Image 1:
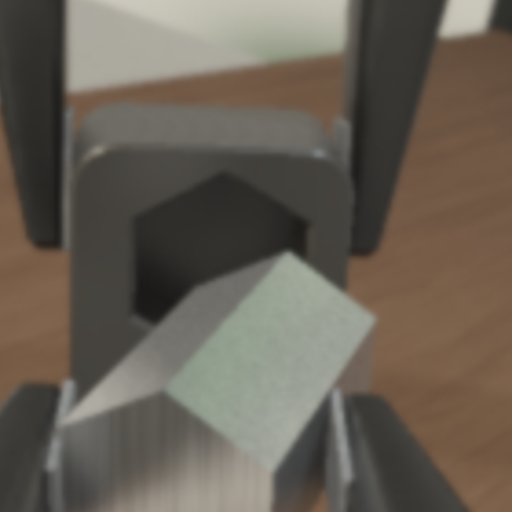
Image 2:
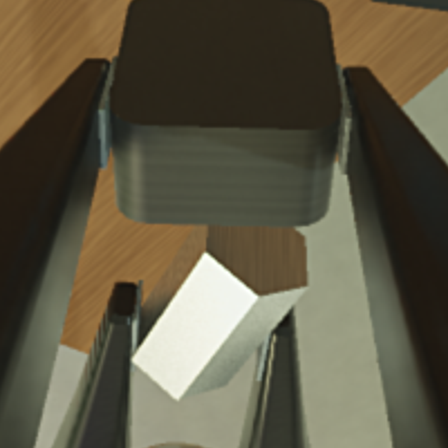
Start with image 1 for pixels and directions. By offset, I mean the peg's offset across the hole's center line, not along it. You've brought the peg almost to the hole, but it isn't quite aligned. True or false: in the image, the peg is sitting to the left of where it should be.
False
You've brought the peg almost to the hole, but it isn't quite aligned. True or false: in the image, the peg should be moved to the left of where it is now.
True
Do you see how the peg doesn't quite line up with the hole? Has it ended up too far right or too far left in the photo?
It's ended up too far right.
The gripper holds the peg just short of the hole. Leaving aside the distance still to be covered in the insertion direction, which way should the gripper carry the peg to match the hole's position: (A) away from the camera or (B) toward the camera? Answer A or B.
B
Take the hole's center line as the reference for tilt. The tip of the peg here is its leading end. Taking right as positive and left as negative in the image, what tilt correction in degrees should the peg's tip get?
-23.4°
